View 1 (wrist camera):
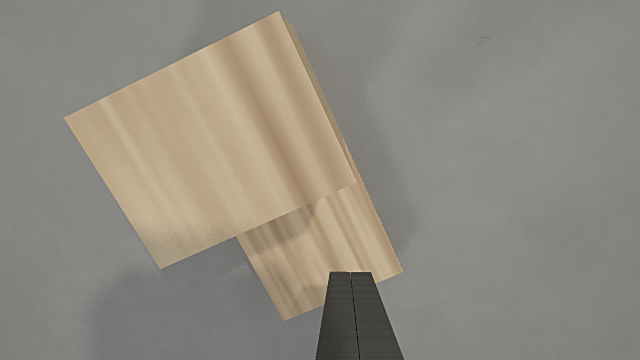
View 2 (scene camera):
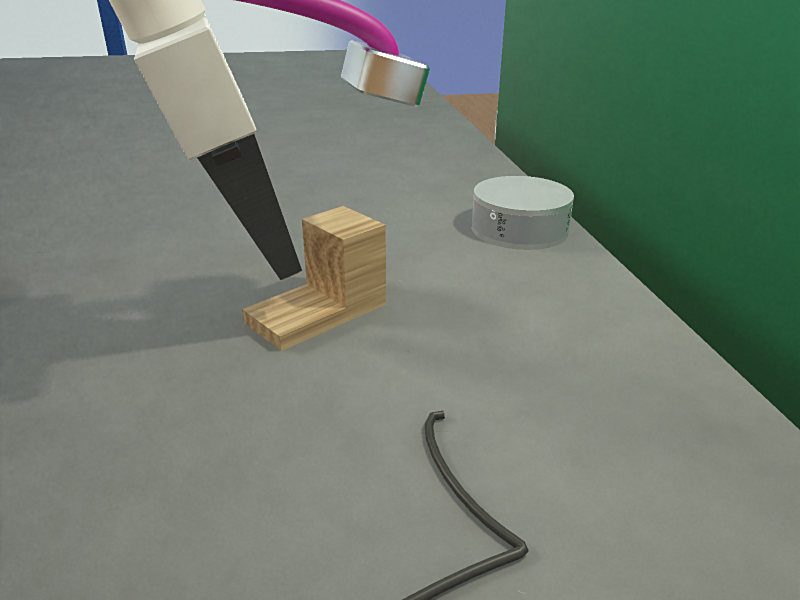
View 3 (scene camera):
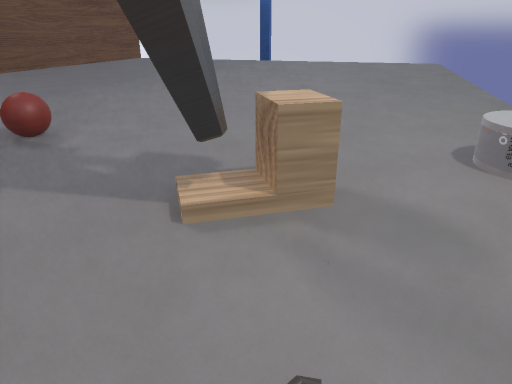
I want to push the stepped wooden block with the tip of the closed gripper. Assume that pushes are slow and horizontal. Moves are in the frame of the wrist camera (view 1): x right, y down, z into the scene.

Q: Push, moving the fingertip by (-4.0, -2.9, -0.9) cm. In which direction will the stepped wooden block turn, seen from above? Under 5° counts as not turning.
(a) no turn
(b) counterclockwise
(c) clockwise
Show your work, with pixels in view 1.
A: The push goes from (348, 287) to (188, 177).
In view 1, it goes mostly left.
The center of mass is at (257, 151). Projected to the push's height, it's at (249, 167).
The push's line passes below the center of mass.
Pushing left, below the center of mass, turns it clockwise.
Answer: c

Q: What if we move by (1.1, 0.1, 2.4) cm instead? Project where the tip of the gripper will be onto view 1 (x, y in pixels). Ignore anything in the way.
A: (377, 272)

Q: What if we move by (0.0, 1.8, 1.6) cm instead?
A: (345, 334)
